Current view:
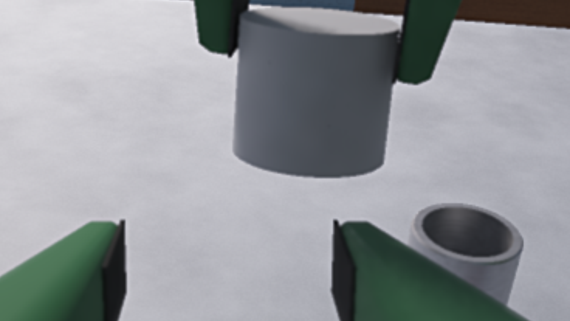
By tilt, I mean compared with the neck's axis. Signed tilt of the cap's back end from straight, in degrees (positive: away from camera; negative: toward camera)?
+12°
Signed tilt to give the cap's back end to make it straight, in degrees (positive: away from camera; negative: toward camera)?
-12°
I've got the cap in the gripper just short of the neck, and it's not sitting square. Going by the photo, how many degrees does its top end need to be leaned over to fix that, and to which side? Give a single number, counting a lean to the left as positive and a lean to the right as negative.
-3°
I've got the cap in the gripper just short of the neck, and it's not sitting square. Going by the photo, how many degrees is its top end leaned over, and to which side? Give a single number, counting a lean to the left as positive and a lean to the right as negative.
3°
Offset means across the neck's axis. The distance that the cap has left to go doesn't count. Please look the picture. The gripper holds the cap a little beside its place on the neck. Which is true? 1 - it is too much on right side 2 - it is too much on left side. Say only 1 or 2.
2
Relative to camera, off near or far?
Near
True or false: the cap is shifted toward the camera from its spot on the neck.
True
